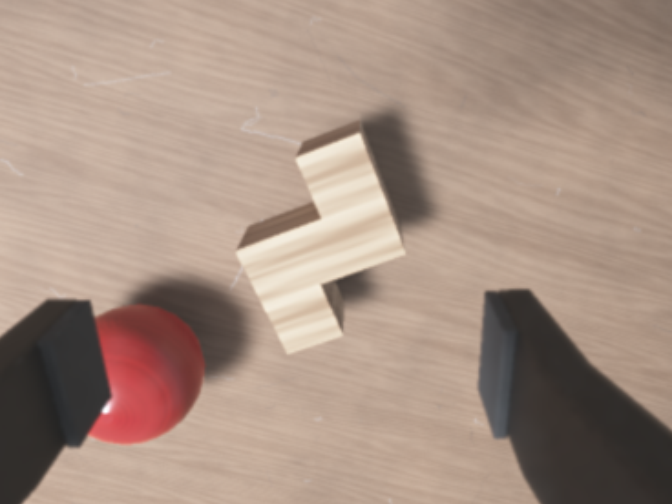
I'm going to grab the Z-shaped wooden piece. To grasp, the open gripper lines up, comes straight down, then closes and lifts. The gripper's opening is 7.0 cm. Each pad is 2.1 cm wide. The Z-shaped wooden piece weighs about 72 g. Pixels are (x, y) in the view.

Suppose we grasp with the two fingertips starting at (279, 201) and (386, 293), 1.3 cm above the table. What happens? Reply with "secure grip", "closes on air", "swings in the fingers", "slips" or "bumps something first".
secure grip
